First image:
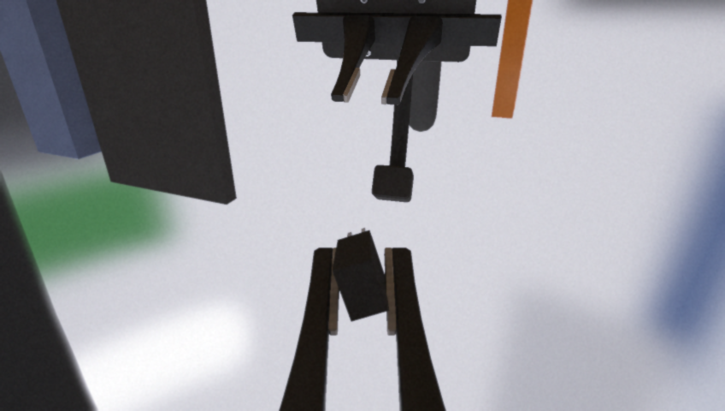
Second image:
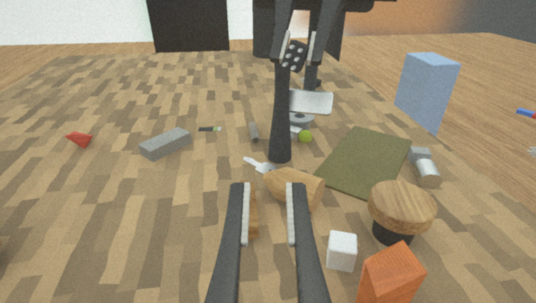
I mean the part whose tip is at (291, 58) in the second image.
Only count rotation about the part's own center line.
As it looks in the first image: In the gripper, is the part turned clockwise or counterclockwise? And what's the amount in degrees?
Counterclockwise, 18.0 degrees
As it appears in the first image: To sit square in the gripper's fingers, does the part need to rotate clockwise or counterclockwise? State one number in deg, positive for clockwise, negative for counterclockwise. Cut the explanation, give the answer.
18.0
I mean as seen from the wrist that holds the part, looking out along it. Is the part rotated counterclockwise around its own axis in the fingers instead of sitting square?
Yes
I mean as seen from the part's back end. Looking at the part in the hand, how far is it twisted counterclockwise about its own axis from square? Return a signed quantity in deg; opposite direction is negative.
18.0
